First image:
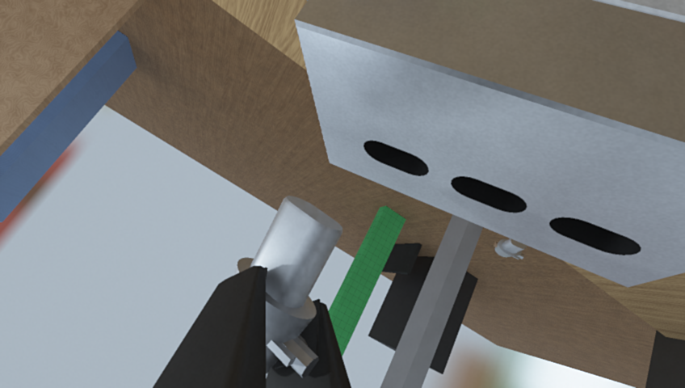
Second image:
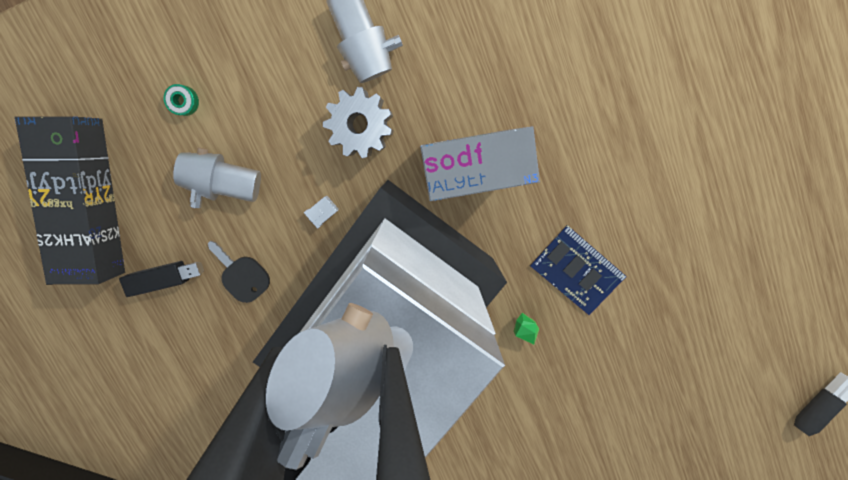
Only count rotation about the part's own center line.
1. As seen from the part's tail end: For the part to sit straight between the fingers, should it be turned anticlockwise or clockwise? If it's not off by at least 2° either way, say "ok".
Anticlockwise
